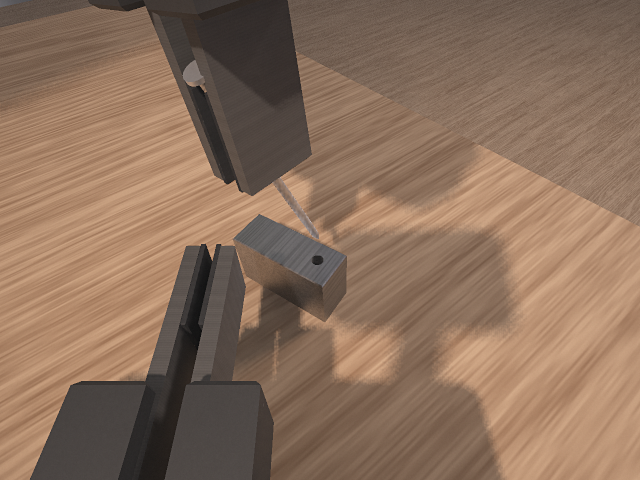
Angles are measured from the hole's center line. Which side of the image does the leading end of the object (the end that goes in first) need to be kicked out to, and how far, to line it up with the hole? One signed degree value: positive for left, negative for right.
15°
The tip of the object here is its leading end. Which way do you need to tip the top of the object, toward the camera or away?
away
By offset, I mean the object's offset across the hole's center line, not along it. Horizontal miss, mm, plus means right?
1.1 mm
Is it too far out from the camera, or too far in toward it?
Too far out from the camera, 3.6 mm.
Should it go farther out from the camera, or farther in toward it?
Farther in toward the camera, 3.6 mm.
